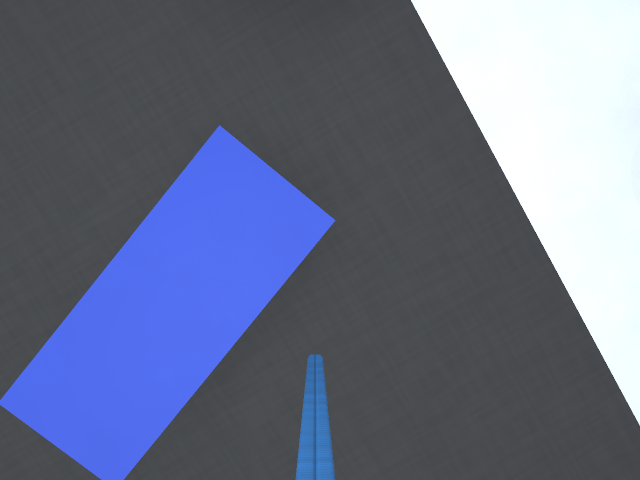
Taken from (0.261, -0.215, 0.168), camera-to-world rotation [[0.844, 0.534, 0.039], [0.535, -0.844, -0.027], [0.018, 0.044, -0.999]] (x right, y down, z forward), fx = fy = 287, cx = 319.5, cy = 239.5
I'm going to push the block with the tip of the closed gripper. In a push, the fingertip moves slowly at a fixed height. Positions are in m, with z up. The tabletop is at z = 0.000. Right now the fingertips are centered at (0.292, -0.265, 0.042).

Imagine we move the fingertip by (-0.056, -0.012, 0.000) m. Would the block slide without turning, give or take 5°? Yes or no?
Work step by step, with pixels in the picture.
The push goes from (315, 357) to (193, 314).
In the picture, it goes mostly left.
The center of mass is at (190, 298). Projected to the push's height, it's at (172, 308).
The push's line passes through the center of mass.
Pushing left, through the center of mass, slides it with almost no turn.
Answer: Yes
